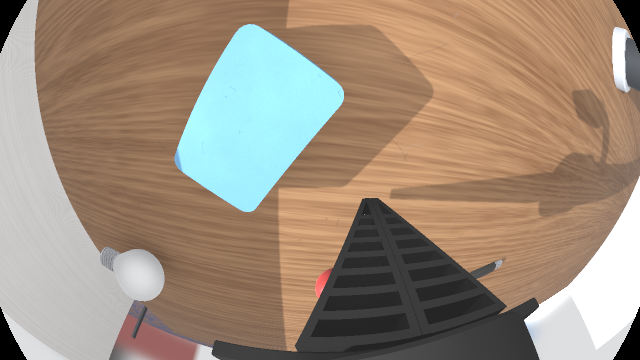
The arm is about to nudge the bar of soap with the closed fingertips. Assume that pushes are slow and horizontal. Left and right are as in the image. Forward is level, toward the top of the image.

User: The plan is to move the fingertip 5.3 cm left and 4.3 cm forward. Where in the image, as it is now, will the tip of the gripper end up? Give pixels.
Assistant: (274, 135)

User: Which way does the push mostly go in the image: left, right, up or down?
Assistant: left

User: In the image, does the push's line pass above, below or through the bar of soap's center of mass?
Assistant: Through it

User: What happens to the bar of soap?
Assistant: It slides along with almost no turn.

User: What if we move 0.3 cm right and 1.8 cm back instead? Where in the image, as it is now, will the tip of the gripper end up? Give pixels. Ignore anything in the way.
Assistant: (369, 224)

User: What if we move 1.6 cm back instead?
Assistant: (366, 222)
